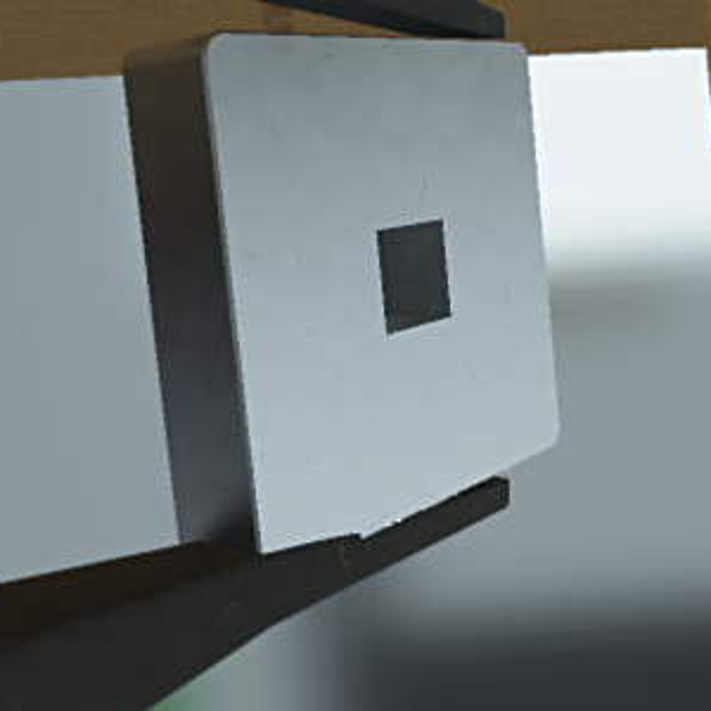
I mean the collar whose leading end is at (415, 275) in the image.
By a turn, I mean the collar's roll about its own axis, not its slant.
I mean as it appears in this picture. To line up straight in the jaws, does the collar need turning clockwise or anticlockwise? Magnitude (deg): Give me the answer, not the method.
Clockwise, 7°
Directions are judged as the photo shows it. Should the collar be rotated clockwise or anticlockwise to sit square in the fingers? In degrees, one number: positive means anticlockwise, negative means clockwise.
-7
